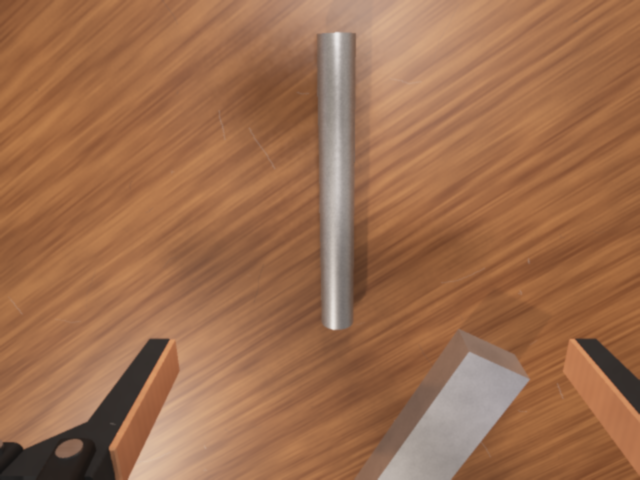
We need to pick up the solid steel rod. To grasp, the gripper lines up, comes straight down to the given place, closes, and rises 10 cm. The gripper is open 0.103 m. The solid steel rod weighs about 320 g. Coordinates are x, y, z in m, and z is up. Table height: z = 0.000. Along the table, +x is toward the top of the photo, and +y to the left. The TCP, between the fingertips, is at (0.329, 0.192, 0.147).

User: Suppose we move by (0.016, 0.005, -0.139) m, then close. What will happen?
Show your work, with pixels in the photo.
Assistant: Open fingertips: (243, 175) and (440, 173)
Their height above the table: 0.008 m
Way in: clear.
The fingers overlap it by 0.010 m from their tips.
Width at the pads: 0.018 m
Once gripped, the pads press on it head-on.
Weight: about 320 g
Center of mass: (336, 192), 0.010 m horizontally from the middle of where it's gripped
The pads can hold that.
Answer: It's held firmly, and lifts cleanly.
